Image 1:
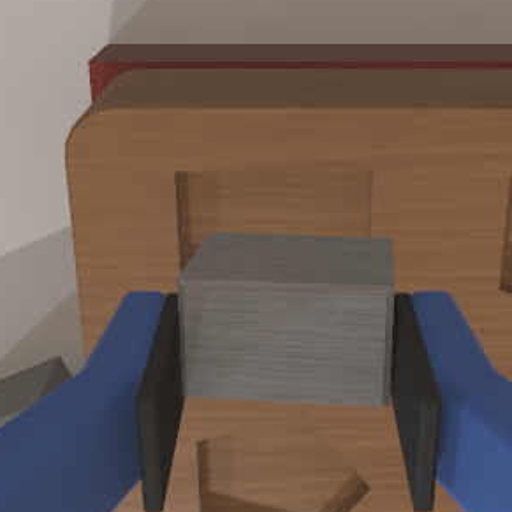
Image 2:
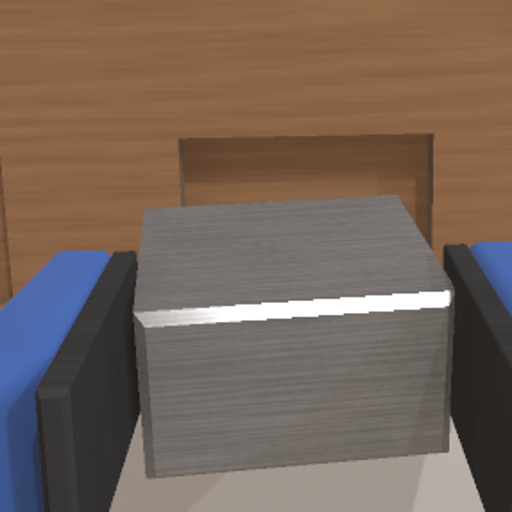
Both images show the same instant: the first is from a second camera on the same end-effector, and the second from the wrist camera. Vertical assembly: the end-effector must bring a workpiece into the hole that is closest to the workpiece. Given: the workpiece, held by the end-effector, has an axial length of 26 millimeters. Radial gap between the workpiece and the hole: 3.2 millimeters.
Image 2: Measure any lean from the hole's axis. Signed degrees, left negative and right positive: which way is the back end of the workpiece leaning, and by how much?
+6°

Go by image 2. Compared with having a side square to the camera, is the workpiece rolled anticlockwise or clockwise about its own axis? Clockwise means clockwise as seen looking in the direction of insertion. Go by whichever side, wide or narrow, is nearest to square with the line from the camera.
clockwise

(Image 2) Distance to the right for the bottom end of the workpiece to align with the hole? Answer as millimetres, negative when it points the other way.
4.6

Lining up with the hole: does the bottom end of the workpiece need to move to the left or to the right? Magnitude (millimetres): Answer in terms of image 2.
4.6 mm right

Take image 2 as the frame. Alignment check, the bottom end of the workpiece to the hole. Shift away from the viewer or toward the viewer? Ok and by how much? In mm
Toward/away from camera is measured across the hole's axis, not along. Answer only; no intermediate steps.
0.6 mm away

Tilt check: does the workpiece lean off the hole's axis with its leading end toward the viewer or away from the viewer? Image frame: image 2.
toward
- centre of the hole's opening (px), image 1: (274, 233)
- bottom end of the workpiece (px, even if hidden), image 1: (301, 285)
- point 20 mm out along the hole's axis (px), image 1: (272, 278)
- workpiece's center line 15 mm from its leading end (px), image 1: (291, 317)
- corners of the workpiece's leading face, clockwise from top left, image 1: (218, 236), (386, 242), (382, 333), (219, 325)
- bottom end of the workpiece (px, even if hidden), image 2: (272, 267)
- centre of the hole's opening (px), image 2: (307, 218)
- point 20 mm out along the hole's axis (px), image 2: (311, 267)
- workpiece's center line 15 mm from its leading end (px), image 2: (287, 331)
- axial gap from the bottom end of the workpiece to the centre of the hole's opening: 21.2 mm
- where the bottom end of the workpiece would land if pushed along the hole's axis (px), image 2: (274, 215)
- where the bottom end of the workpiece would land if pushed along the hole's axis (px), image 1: (299, 236)

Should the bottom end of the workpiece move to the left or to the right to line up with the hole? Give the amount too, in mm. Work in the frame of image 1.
4.6 mm left

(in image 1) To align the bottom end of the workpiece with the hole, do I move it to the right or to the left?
left
